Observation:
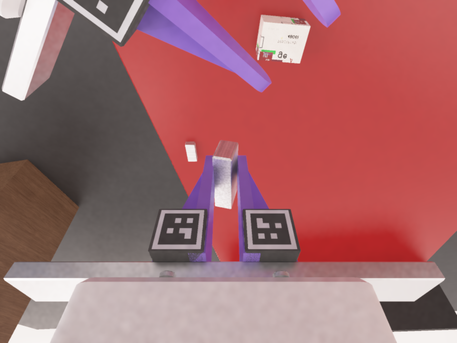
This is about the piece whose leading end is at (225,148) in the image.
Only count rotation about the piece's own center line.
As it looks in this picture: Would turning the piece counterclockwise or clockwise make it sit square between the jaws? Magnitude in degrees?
13.9° counterclockwise
